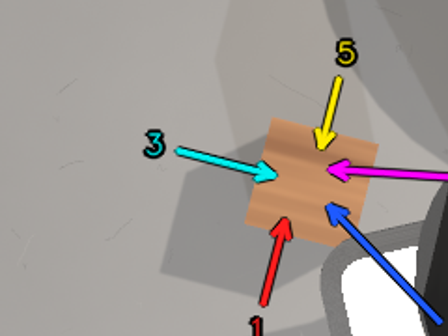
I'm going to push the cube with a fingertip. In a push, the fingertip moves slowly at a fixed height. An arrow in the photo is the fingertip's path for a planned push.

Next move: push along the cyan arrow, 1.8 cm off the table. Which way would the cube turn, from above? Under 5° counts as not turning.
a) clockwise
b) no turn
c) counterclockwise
b
